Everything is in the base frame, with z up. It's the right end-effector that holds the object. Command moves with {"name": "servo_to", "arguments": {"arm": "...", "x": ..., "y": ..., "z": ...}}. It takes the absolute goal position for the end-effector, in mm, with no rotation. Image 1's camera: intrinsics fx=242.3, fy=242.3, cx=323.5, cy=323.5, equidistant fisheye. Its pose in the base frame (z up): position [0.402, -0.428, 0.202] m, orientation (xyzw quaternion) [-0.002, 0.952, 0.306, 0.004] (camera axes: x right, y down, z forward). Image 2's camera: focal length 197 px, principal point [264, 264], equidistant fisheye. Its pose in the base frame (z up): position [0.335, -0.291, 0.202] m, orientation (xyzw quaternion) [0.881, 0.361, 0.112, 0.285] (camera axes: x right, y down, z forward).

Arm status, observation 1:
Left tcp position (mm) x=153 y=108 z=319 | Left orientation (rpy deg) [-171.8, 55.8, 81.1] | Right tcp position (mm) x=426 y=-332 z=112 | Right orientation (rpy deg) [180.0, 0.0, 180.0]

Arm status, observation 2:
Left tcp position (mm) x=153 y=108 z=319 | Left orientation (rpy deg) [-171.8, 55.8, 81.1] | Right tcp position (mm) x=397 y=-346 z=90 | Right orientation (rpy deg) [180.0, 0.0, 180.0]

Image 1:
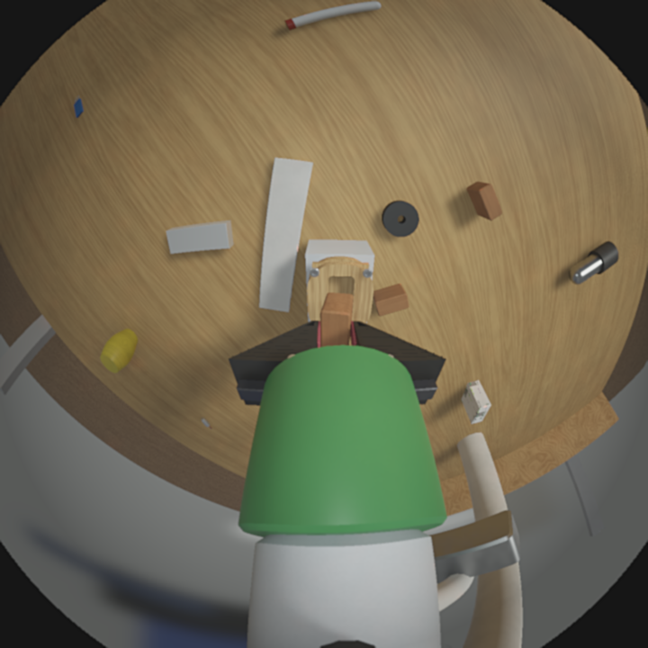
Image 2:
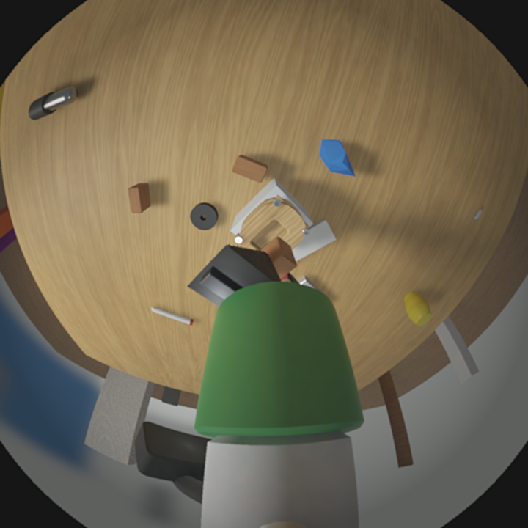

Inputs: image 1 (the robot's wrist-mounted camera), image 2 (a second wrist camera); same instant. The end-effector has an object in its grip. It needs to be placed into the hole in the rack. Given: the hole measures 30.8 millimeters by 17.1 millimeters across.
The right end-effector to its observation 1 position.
{"name": "servo_to", "arguments": {"arm": "right", "x": 426, "y": -332, "z": 112}}
